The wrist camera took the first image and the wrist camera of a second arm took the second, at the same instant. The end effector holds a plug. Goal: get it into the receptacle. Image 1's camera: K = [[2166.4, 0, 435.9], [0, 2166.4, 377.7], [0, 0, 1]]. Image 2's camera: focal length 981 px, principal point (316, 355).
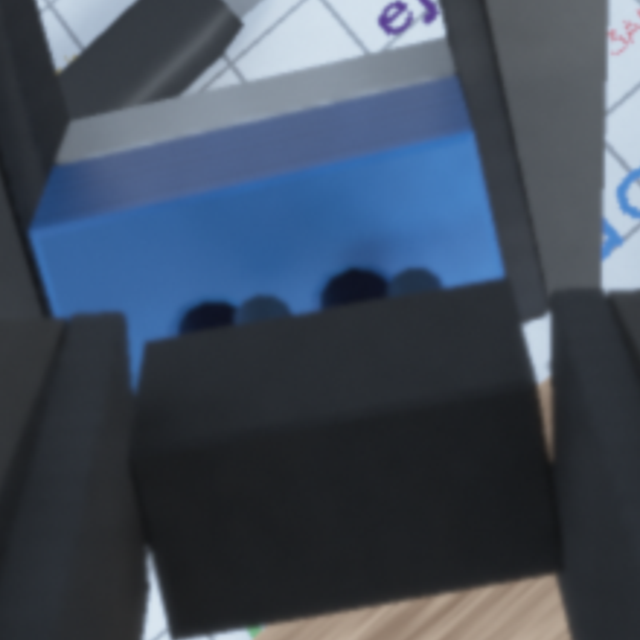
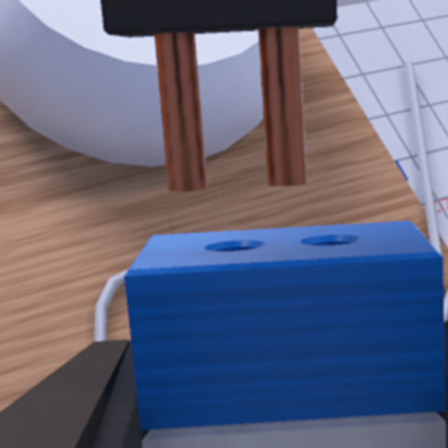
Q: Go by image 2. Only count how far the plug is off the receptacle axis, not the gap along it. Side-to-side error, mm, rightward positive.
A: -3.4 mm
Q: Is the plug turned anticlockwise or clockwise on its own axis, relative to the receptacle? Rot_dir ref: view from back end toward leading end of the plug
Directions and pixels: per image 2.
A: Clockwise
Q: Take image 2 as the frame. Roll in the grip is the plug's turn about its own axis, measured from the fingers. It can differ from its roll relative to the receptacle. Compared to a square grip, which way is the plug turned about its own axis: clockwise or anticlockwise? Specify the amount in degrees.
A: Anticlockwise, 7.8 degrees
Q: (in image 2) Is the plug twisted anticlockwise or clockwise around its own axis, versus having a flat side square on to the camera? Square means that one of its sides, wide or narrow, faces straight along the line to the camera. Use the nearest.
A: Clockwise
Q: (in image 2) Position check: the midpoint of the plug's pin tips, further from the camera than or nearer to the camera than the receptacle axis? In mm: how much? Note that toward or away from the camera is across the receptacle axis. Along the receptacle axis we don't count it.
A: Nearer, 1.9 mm
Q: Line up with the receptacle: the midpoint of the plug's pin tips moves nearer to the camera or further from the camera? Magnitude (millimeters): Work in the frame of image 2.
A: Further, 1.9 mm
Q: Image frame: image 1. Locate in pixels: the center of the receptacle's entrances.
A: (286, 323)
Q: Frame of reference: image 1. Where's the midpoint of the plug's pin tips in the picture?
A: (339, 309)
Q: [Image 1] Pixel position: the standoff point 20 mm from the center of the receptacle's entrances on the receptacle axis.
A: (284, 473)
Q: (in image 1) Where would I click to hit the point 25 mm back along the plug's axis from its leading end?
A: (350, 515)
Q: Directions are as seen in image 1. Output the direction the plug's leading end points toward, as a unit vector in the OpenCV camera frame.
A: [-0.06, -0.37, 0.93]
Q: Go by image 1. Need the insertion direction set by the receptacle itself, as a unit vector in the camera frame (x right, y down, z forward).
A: [-0.06, -0.37, 0.93]
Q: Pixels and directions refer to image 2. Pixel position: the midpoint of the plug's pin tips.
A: (237, 186)
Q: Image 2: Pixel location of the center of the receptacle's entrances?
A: (282, 242)
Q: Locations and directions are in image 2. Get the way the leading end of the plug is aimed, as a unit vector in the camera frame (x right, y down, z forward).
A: [0.05, 0.96, 0.29]
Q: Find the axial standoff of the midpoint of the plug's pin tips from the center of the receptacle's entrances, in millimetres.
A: 5.1 mm
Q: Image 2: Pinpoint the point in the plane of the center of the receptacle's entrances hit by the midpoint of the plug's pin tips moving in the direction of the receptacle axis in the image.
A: (242, 249)
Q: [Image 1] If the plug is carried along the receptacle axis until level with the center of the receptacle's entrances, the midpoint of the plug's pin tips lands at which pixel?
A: (338, 277)
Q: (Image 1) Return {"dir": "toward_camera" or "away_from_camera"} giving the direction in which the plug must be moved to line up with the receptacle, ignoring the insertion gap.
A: {"dir": "away_from_camera"}
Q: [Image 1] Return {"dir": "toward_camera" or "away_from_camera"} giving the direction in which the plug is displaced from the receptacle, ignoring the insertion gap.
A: {"dir": "toward_camera"}
